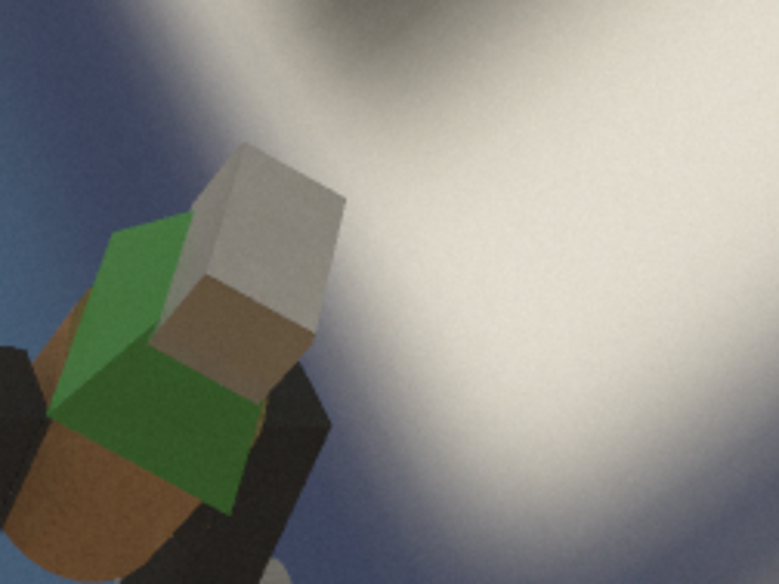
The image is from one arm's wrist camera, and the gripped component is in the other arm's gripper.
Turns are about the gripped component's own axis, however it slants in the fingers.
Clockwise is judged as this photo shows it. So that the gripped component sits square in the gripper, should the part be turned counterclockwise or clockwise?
counterclockwise
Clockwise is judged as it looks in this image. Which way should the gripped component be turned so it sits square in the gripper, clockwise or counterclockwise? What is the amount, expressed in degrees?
29 degrees counterclockwise
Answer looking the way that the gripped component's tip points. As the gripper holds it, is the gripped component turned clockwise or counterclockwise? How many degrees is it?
29 degrees counterclockwise
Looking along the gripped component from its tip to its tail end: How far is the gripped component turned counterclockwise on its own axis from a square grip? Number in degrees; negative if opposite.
-29
